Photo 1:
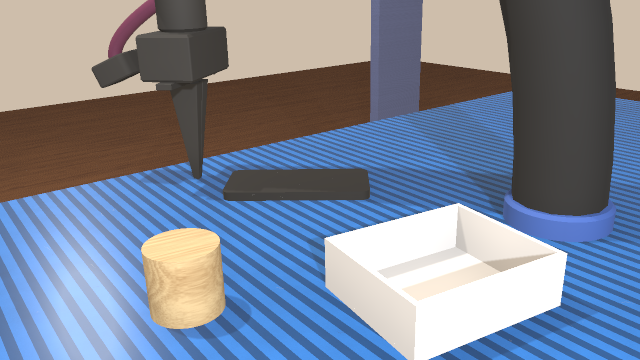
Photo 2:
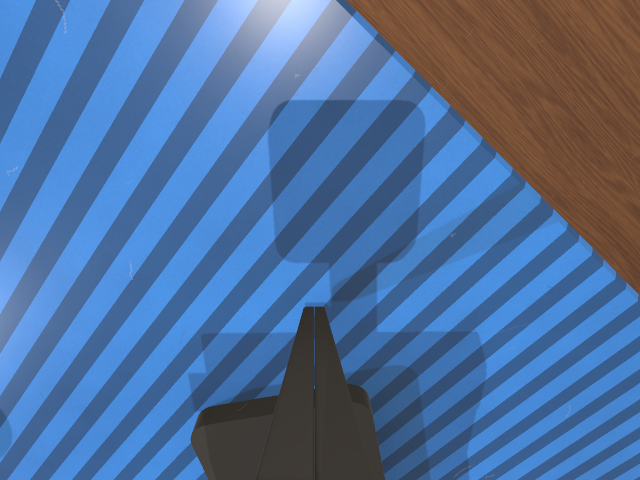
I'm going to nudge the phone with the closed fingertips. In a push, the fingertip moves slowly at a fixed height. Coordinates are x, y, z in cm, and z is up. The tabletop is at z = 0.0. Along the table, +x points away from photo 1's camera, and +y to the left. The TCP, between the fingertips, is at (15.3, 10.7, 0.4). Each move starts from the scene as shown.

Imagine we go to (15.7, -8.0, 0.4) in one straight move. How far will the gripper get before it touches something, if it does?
About 3.3 cm

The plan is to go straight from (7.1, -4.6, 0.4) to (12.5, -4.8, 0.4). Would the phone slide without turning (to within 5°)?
No.

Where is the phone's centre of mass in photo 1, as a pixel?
(298, 184)

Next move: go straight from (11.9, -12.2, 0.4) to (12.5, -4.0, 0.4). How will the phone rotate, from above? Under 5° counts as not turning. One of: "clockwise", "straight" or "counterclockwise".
straight

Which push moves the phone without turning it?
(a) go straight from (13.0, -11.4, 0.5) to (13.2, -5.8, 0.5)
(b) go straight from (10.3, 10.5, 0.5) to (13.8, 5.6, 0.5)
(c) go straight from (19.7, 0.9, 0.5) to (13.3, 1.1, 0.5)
(a)

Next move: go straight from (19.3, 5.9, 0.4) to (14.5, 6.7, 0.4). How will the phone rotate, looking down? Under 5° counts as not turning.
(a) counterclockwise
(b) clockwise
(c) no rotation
a

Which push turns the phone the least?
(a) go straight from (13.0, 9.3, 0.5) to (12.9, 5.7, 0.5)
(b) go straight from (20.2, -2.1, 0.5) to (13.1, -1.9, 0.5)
(a)
